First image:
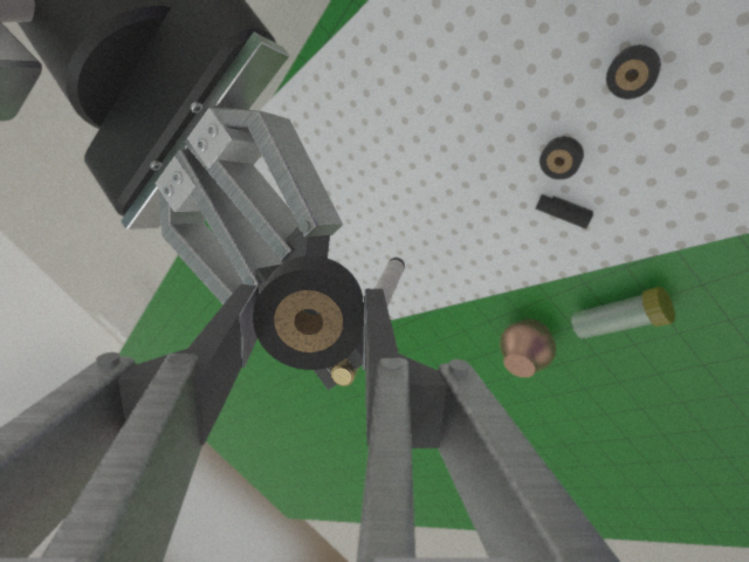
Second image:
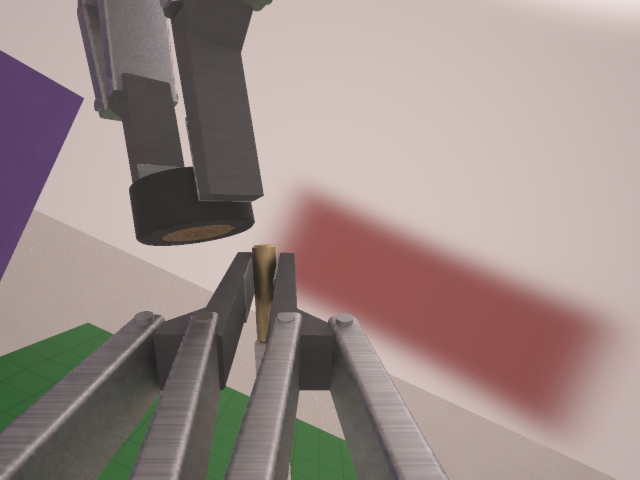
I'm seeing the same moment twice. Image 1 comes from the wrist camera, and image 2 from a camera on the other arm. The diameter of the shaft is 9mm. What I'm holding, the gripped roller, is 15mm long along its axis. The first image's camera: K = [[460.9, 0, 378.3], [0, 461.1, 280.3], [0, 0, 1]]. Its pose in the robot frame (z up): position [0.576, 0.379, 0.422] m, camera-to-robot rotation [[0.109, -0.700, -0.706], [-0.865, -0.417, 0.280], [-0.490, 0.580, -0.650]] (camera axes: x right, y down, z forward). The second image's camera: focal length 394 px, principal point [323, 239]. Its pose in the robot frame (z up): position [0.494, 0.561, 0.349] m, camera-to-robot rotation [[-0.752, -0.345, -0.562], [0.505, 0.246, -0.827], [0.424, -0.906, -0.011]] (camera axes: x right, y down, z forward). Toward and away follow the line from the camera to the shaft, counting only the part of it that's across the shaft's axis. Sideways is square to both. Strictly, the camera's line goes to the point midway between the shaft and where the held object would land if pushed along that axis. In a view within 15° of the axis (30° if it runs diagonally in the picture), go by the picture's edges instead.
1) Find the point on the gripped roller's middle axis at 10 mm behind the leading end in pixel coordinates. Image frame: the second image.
[193, 202]
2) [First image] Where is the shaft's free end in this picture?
[341, 376]
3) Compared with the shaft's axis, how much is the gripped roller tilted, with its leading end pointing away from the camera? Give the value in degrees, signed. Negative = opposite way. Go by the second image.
-10.7
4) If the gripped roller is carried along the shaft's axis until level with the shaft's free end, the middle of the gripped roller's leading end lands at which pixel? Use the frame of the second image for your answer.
[199, 252]
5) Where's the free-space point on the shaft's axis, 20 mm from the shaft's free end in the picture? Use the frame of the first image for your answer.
[326, 407]
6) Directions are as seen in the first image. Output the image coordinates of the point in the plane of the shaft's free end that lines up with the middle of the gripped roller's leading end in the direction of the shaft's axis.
[318, 297]
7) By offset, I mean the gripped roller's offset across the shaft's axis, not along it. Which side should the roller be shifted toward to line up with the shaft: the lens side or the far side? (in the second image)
the far side
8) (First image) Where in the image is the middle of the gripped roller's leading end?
[313, 302]
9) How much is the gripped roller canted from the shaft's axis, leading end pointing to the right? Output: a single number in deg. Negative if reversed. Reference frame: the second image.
+6.6
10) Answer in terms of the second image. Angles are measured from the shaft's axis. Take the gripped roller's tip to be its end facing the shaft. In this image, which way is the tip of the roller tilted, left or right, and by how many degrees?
Right, 6.6 degrees
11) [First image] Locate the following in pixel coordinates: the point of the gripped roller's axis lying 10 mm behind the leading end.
[310, 314]
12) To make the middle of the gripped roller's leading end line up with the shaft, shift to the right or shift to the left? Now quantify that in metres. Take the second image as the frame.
0.0214 m right
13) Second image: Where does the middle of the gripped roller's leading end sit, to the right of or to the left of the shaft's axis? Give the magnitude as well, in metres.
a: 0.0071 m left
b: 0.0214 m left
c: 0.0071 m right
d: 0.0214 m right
b
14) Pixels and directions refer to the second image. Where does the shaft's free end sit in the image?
[263, 244]
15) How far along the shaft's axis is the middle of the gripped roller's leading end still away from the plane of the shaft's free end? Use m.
0.0056 m
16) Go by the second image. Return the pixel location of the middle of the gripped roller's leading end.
[198, 233]
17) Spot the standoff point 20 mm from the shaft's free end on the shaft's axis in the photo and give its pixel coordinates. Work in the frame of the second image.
[260, 192]
